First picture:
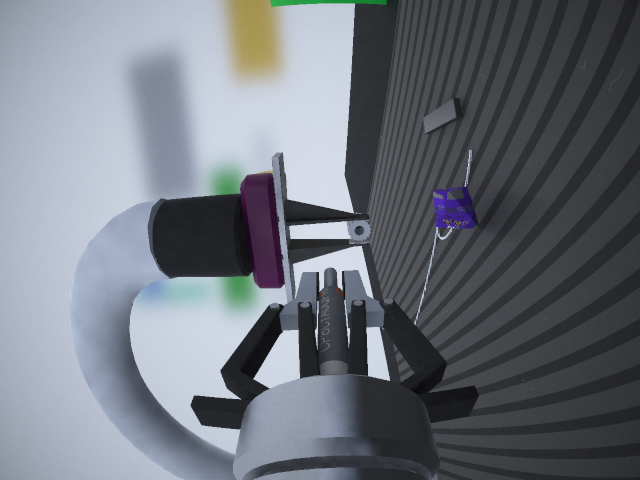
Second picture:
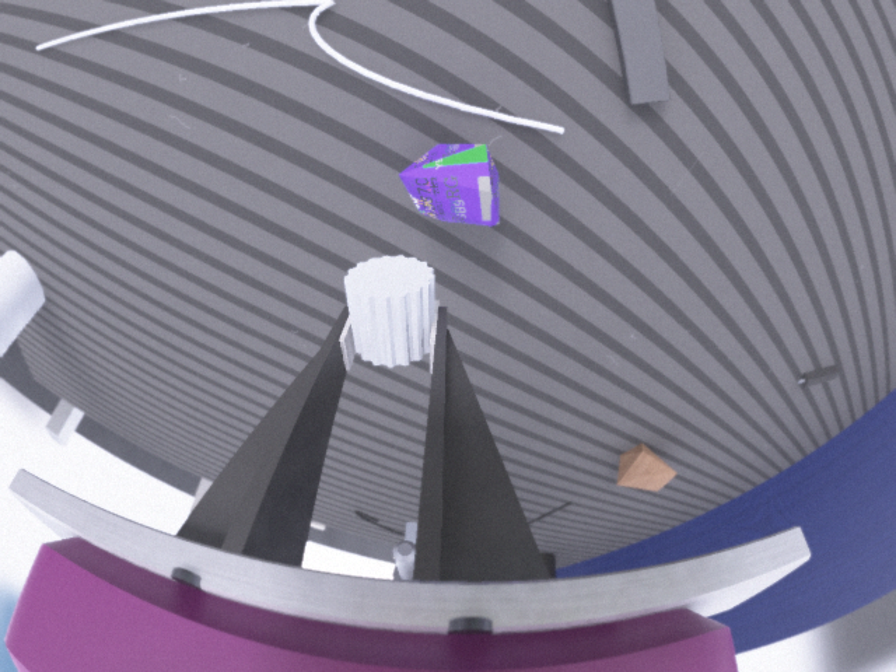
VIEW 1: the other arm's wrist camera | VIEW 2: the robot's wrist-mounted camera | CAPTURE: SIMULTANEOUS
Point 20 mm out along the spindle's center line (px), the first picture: (329, 257)
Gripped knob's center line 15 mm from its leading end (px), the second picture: (389, 286)
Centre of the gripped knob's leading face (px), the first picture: (359, 230)
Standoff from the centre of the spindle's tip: 66.0 mm
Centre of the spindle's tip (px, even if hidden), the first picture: (330, 271)
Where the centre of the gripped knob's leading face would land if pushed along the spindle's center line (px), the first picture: (370, 270)
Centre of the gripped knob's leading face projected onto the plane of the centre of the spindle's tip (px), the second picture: (410, 484)

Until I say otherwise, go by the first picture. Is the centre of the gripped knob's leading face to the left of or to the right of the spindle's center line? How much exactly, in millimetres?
Right, 25.5 mm

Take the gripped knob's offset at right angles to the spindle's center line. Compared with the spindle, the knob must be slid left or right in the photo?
Left
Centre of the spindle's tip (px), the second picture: (404, 549)

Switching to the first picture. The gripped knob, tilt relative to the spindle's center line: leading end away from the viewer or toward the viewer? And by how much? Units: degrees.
0°
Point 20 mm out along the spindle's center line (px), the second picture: (399, 524)
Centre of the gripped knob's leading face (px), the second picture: (394, 340)
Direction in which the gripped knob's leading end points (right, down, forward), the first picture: [-0.01, 0.42, -0.91]

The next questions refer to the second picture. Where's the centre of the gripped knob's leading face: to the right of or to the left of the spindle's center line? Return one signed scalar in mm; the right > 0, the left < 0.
+5.5

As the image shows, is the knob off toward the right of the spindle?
Yes
